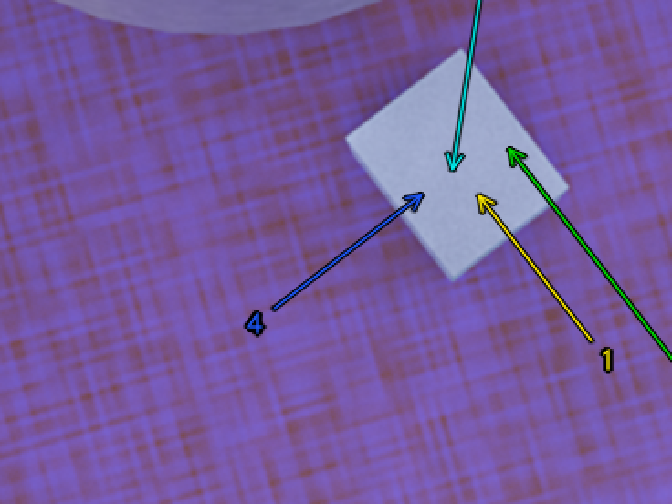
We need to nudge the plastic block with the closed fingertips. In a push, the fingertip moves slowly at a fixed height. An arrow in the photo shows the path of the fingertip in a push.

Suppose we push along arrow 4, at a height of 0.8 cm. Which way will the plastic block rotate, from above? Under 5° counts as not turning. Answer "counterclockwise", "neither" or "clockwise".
neither
